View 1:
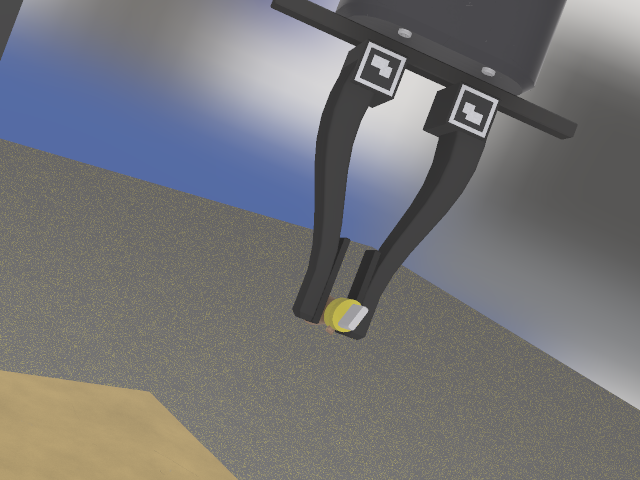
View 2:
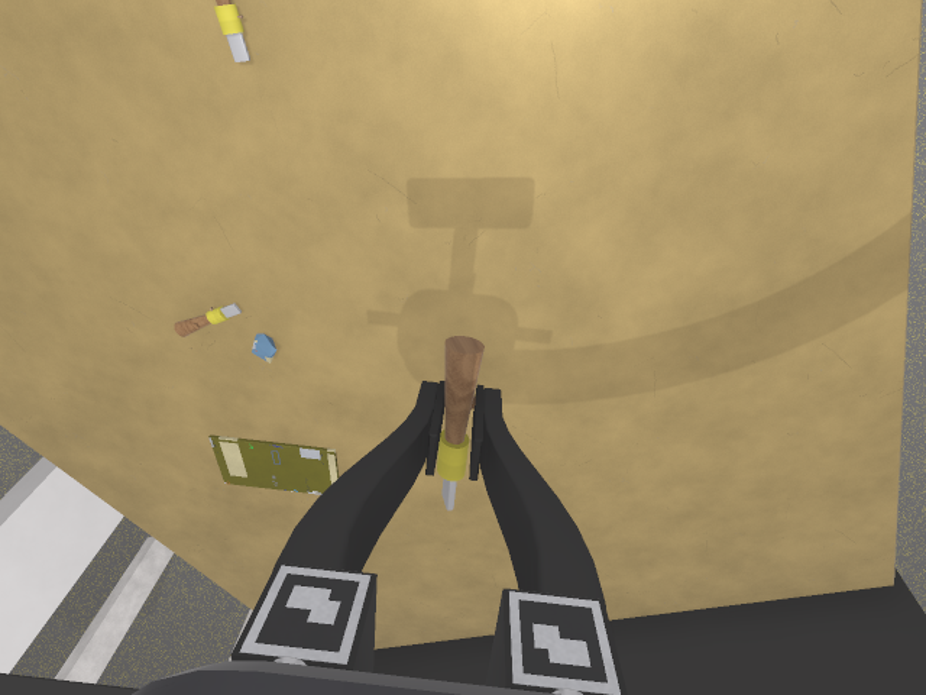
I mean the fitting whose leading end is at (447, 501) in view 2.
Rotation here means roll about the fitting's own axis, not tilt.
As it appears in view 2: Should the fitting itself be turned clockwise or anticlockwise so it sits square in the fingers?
Clockwise
